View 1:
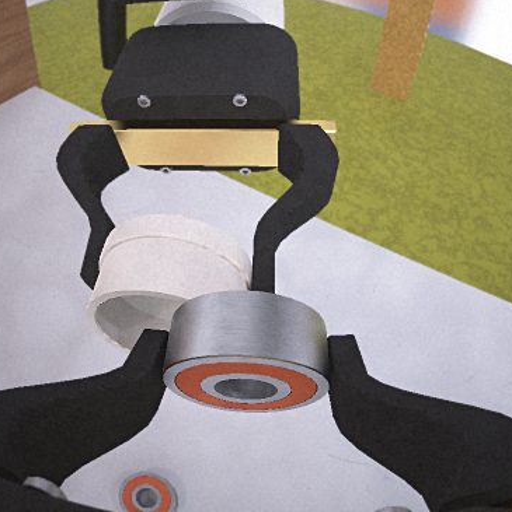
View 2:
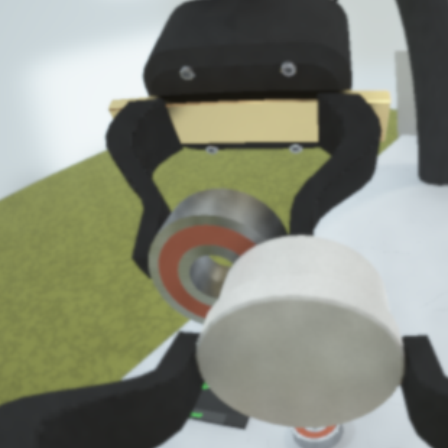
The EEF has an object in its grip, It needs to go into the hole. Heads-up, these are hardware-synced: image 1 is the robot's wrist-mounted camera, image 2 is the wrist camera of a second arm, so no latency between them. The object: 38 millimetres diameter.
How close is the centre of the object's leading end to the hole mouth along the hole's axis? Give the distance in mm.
2 mm

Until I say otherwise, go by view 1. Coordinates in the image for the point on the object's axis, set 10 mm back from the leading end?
(246, 369)

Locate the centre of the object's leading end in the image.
(248, 332)

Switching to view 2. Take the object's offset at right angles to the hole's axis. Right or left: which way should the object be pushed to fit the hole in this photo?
It should be pushed to the right.

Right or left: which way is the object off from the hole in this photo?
It's off to the left.

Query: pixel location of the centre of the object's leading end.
(215, 277)

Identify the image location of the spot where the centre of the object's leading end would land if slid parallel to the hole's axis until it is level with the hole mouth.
(214, 281)

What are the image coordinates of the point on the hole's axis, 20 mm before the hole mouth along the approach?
(307, 261)

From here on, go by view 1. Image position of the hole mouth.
(163, 335)

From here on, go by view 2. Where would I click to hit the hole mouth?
(304, 305)

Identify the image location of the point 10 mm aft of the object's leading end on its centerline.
(223, 256)

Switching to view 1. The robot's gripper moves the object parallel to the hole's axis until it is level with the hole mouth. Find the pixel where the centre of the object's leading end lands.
(248, 327)

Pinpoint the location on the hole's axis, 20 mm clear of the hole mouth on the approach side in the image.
(151, 403)

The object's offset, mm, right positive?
22 mm

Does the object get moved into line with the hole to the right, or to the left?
left

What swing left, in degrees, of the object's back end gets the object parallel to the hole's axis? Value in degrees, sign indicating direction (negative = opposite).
0
